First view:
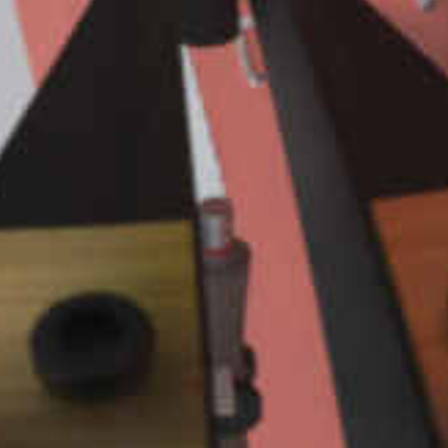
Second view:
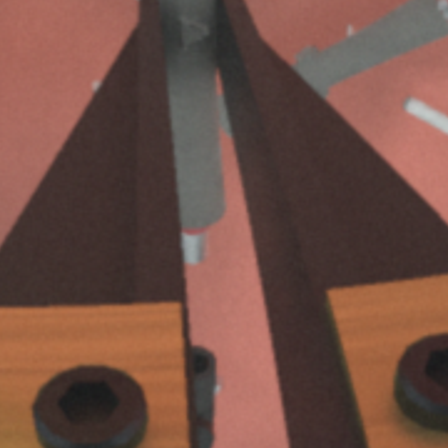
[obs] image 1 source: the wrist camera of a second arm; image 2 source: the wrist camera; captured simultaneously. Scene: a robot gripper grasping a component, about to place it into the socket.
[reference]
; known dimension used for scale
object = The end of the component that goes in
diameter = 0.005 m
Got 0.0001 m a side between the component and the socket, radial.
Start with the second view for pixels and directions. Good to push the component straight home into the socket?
Yes. It's lined up and straight, so slide it straight in.
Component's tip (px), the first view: (215, 205)
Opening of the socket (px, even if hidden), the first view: (207, 33)
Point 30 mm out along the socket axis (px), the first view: (216, 229)
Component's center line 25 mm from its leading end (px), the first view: (219, 335)
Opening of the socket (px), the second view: (193, 362)
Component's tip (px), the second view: (192, 253)
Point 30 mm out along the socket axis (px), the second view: (192, 231)
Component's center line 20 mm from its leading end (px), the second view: (191, 142)
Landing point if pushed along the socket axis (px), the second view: (193, 363)
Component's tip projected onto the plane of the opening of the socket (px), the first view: (206, 34)
